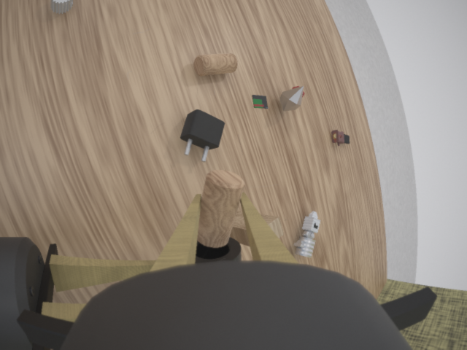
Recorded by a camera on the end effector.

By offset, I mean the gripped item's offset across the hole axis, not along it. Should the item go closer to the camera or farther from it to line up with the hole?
Closer

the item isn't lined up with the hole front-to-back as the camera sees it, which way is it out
back, away from the camera

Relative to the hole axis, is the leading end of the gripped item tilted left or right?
left

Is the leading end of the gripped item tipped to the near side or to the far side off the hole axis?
far side

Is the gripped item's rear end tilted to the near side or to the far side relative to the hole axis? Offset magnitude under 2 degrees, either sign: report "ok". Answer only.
near side

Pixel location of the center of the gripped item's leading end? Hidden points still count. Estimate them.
(211, 238)

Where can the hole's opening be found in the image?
(211, 248)

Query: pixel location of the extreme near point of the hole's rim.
(211, 258)

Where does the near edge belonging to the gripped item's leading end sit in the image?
(211, 247)

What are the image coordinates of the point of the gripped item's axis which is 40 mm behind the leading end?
(224, 186)

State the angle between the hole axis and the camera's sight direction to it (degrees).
58.9 degrees

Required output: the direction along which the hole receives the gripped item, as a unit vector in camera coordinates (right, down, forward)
[0.03, 0.97, 0.24]

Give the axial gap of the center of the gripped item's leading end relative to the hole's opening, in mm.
4.6 mm

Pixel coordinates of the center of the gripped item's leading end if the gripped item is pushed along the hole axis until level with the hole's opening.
(211, 244)
